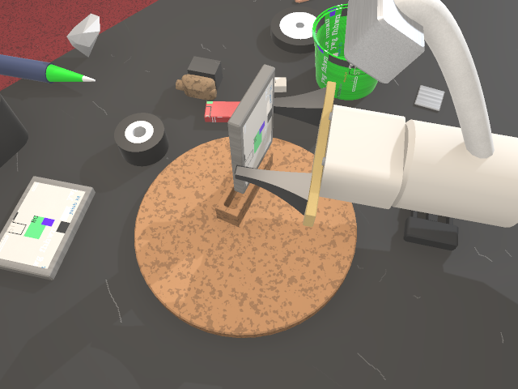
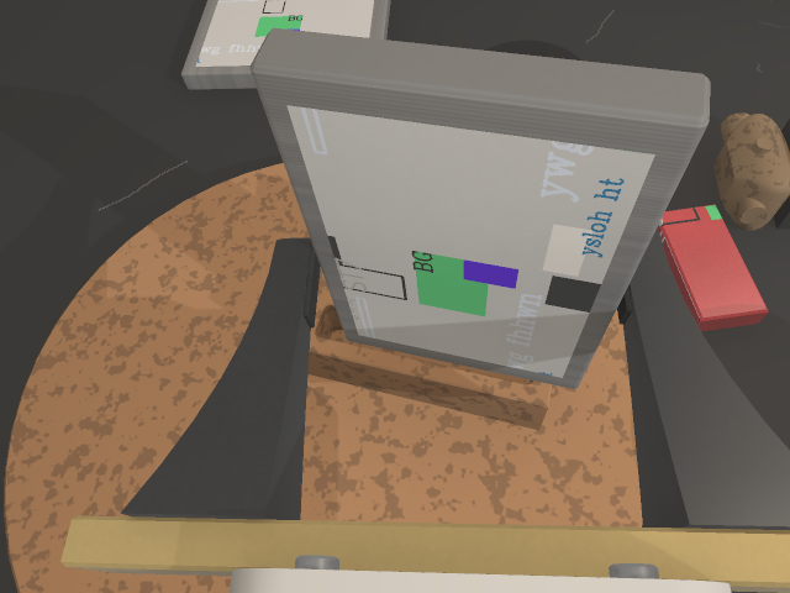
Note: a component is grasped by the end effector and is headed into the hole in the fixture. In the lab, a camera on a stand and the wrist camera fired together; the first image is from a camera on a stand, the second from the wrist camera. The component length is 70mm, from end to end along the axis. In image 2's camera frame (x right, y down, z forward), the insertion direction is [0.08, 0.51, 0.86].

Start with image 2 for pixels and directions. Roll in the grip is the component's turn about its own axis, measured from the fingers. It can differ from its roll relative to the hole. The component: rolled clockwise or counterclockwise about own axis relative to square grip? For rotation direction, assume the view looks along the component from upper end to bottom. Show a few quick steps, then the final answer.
Across its bottom, its midline runs from [353, 327] to [575, 373]
Square in the fingers, that would run from [349, 350] to [575, 349]
So it's rolled about 13° clockwise
Answer: Clockwise
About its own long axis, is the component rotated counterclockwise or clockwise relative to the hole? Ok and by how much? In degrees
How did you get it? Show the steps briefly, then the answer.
Across its bottom, its midline runs from [353, 327] to [575, 373]
Matched to the hole, that would run from [354, 326] to [575, 374]
So it's rolled about 1° counterclockwise
Answer: Counterclockwise, 1°
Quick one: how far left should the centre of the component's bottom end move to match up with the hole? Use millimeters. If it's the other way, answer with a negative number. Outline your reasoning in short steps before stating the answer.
Bottom at [460, 349], hole at [423, 341]
Gap along the axis ≈ 6.2 mm
Pushed straight in, it lands at [460, 362]
Its miss has a component of 36.4 px right
Scale that way ≈ 4.63 px/mm
Offset = 36.4 / 4.63 = 7.9 mm
Answer: +7.9
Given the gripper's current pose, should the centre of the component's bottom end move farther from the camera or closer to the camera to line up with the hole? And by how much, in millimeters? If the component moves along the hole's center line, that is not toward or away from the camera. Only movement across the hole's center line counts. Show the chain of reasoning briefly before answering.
Image 2: bottom at [460, 349], hole at [423, 341]
Image 1: bottom at [254, 165], hole at [245, 178]
Let g be the gap along the axis, d the offset away from image 2's camera, and s the offset to the right in image 2
s ≈ 7.9 mm
In image 2 it looks -2.2 mm out along the axis: 0.44 g + 0.89 d - 0.06 s = -2.2
In image 1 it looks 6.9 mm across the axis (right is positive): -0.97 d + 0.26 s = 6.9
Solving: g = 6.2 mm, d = -5.0 mm
Answer: Farther, 5.0 mm
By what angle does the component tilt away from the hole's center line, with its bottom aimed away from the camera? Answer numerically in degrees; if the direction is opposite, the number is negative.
+1
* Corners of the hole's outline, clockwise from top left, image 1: [254, 150], [265, 154], [234, 209], [223, 204]
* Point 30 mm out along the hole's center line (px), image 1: [242, 152]
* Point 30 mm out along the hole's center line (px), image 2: [416, 266]
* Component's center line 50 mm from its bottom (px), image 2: [464, 193]
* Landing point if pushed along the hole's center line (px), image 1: [254, 170]
